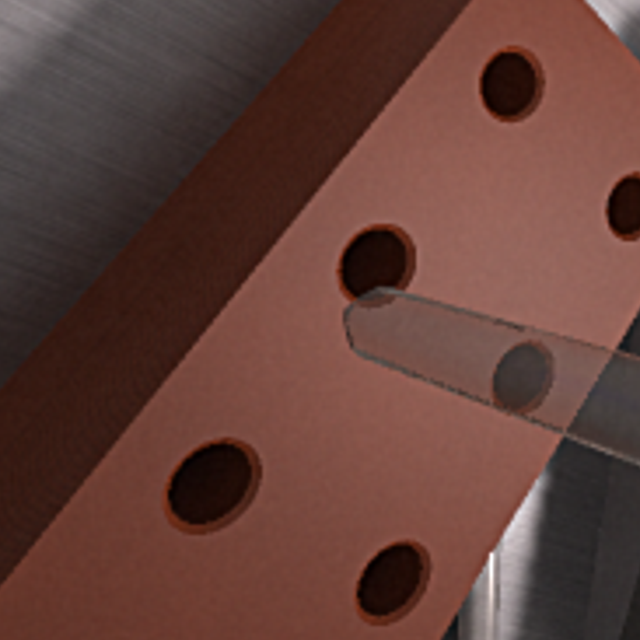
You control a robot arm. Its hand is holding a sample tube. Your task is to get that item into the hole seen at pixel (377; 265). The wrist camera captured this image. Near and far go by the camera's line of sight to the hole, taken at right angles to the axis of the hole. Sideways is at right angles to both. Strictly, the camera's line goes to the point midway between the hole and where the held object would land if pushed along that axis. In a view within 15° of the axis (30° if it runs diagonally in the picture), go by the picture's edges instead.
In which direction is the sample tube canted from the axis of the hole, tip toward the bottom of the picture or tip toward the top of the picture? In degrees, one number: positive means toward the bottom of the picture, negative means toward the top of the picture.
4

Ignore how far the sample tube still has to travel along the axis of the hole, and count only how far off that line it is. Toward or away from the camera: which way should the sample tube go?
Away from the camera

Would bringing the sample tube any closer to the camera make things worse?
Yes
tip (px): (350, 313)
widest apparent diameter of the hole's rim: 76 px
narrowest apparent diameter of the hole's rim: 63 px
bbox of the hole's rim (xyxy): [343, 229, 410, 301]
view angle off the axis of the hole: 30°
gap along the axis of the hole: 22.3 mm
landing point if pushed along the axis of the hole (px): (275, 276)
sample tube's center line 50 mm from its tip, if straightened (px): (616, 446)
